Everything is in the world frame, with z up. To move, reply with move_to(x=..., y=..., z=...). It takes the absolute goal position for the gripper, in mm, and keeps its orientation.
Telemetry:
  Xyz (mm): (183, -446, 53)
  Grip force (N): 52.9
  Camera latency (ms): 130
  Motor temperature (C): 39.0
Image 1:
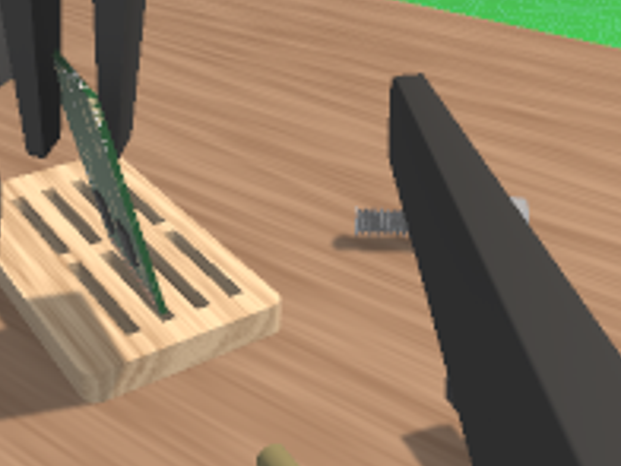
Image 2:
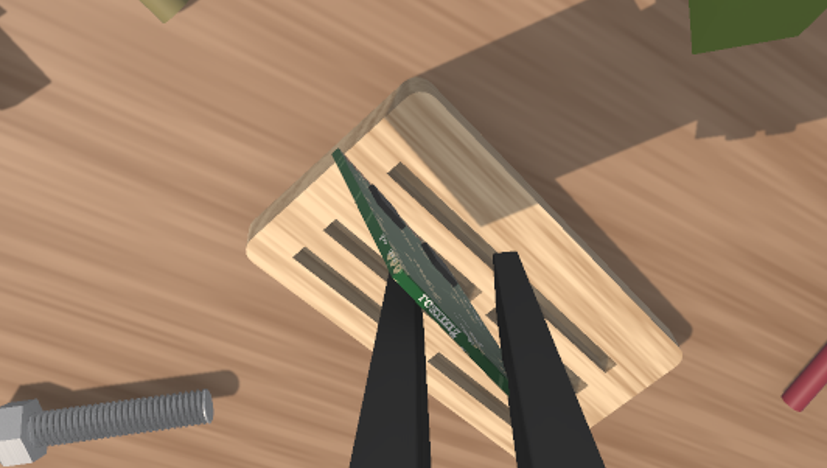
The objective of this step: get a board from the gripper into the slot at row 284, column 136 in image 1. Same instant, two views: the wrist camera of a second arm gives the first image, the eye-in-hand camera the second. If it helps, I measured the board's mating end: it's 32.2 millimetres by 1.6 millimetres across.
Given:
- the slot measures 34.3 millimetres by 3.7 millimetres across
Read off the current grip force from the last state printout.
52.9 N

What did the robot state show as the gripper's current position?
(183, -446, 53)
